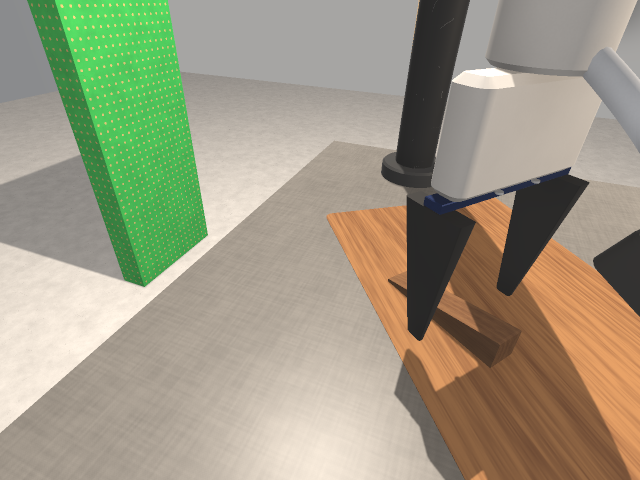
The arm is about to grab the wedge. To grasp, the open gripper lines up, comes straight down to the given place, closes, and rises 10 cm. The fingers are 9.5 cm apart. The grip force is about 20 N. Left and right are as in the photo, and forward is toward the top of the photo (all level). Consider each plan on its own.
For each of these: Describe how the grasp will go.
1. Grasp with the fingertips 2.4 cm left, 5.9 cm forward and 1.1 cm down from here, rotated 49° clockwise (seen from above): It slips out as the fingers close.
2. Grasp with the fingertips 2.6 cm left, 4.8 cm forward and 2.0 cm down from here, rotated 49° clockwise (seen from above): A finger hits the table on the way in.
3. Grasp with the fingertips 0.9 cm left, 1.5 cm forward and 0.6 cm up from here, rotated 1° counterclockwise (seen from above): The fingers miss it, and close on air.
